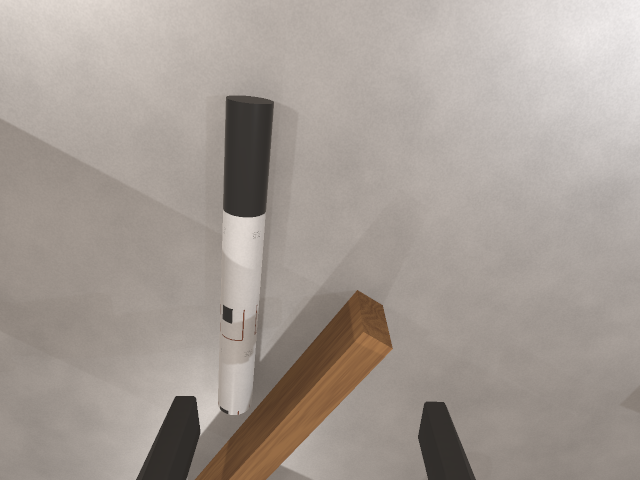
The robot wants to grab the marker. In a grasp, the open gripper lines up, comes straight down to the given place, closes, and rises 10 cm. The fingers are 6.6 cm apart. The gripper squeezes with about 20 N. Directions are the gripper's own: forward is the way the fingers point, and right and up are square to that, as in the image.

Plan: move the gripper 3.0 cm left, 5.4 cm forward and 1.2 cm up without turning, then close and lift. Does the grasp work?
No
